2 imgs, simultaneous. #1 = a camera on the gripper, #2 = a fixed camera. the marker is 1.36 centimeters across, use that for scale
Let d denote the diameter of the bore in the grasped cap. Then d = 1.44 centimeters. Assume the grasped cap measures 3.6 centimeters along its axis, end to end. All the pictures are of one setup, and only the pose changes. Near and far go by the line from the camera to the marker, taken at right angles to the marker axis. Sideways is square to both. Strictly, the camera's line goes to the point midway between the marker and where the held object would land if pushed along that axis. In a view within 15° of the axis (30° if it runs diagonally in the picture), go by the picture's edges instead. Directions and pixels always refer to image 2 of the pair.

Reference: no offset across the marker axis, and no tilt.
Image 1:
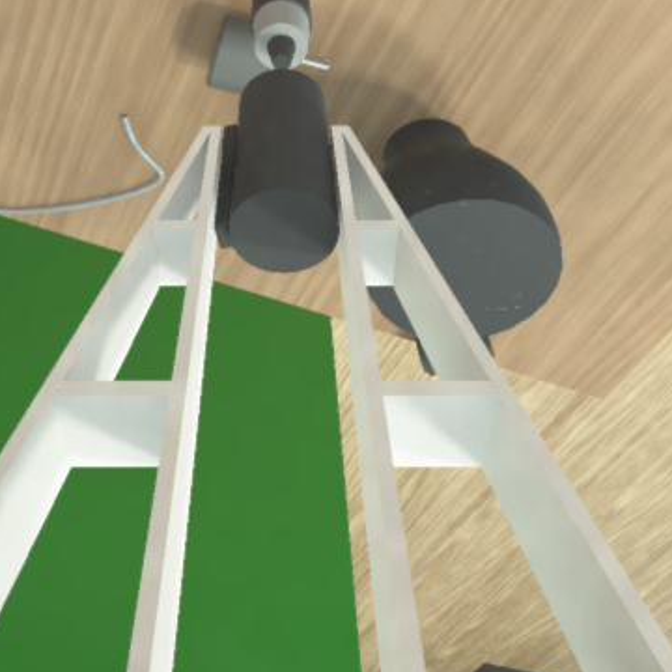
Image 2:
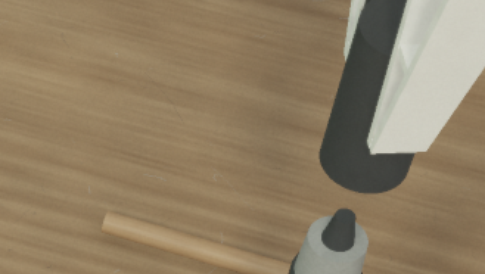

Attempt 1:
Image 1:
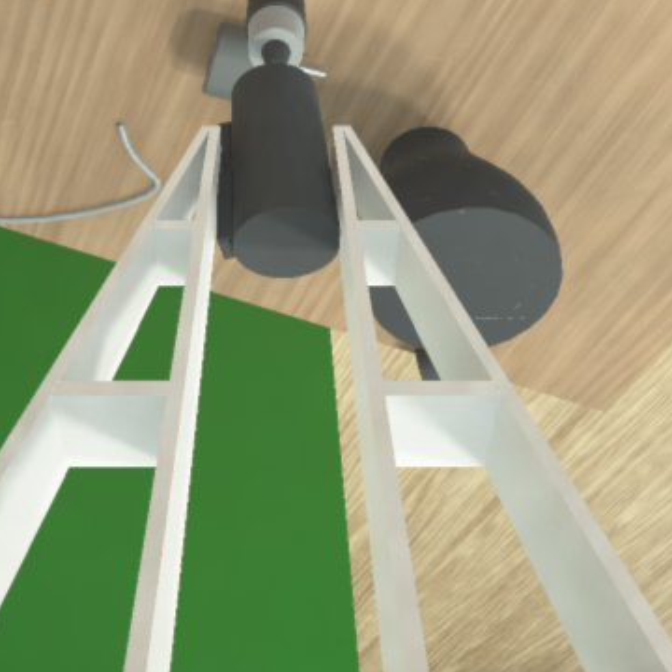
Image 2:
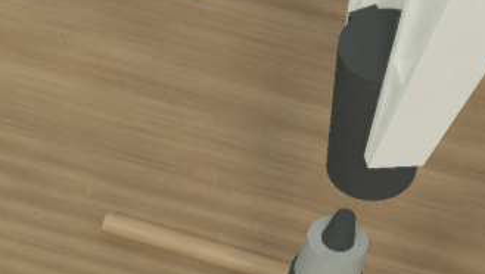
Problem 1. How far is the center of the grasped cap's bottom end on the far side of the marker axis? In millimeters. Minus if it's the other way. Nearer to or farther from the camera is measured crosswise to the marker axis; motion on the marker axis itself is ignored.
1
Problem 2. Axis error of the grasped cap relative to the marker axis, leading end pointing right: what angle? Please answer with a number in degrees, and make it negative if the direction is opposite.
6
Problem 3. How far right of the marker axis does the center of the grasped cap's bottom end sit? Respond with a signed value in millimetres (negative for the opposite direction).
2
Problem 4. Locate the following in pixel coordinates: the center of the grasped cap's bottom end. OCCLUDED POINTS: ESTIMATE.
(371, 166)
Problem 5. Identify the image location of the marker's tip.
(345, 216)
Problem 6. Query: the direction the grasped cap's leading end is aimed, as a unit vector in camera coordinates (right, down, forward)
[0.17, 0.52, 0.84]

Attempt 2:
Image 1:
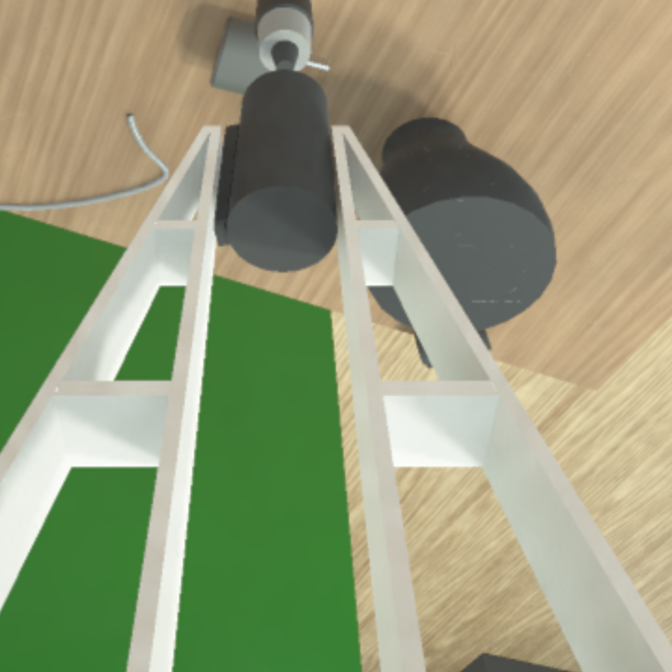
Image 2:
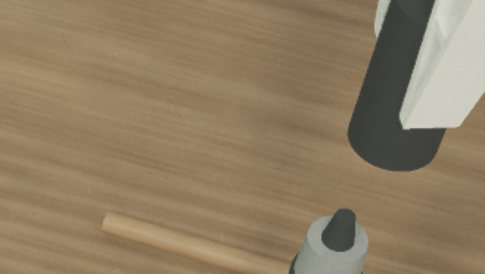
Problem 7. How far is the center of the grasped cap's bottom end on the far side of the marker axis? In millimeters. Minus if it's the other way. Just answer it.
2
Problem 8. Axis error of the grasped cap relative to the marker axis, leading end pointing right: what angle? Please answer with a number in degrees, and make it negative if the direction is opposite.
-1
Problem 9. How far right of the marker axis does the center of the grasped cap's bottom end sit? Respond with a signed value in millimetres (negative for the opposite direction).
4
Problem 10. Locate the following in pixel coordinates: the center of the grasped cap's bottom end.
(392, 139)
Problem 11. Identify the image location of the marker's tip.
(345, 216)
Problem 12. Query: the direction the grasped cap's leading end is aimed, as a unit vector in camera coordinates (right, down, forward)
[0.00, 0.60, 0.80]

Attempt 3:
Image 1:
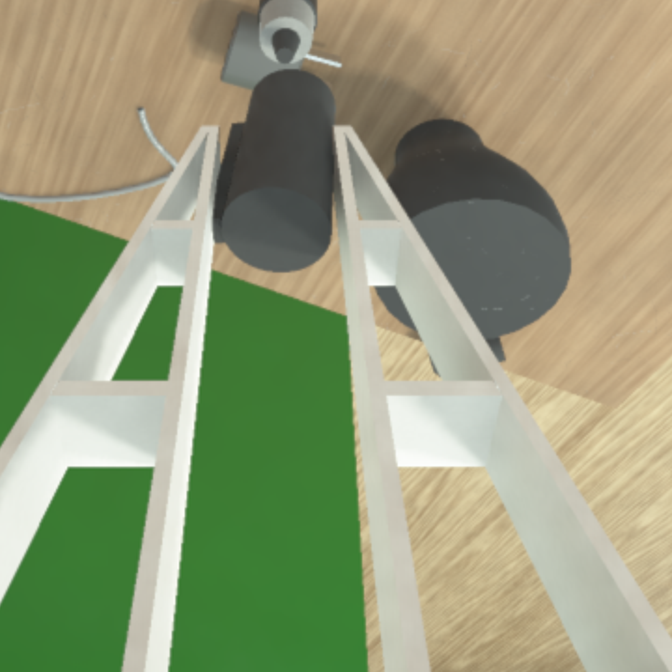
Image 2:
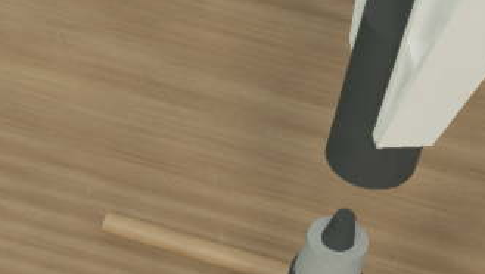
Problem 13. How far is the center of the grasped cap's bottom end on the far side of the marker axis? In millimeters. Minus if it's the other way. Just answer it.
-2
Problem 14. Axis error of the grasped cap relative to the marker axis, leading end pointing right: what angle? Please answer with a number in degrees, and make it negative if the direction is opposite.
1
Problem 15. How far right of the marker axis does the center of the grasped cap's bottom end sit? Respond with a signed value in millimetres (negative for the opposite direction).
1
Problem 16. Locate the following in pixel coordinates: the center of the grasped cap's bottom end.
(370, 157)
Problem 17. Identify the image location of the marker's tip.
(345, 216)
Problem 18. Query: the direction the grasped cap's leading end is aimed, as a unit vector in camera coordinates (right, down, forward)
[0.02, 0.62, 0.78]

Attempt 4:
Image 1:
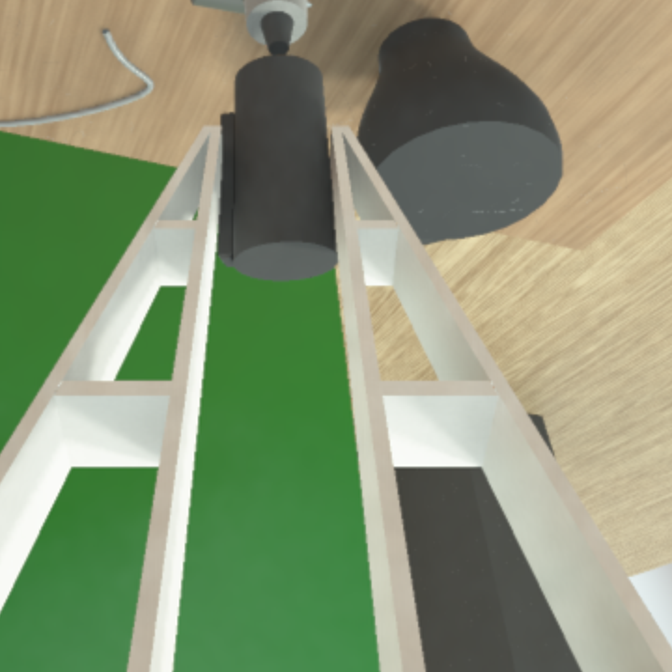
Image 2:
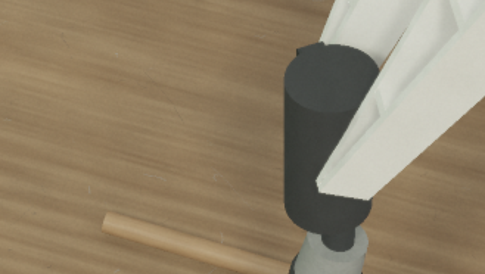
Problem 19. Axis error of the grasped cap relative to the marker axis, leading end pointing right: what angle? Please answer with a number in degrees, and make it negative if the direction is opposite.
9
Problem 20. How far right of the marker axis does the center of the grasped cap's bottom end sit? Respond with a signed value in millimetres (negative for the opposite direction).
-4
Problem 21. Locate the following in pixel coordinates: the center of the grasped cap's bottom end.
(327, 202)
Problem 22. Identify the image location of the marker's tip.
(345, 216)
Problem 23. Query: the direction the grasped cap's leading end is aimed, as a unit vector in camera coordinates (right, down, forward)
[0.19, 0.58, 0.79]

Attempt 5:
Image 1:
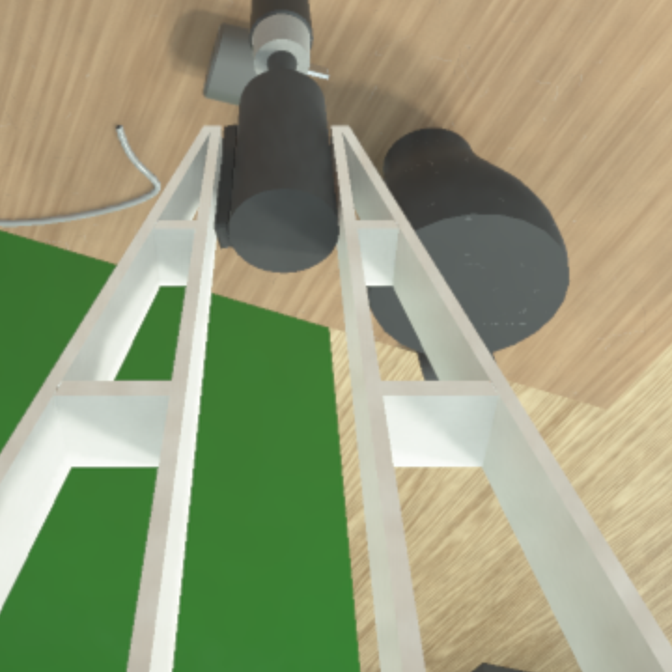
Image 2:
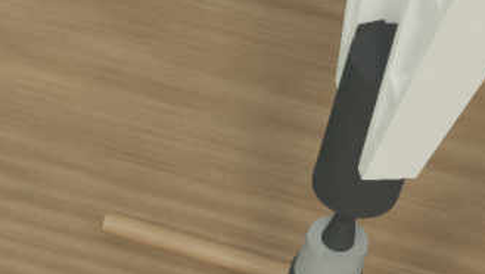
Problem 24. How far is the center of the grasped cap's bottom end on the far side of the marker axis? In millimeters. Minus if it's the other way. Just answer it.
0
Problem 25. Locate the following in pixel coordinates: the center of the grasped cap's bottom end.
(355, 186)
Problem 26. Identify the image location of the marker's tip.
(345, 216)
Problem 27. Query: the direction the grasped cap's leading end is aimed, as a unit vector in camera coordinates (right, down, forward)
[0.02, 0.59, 0.81]
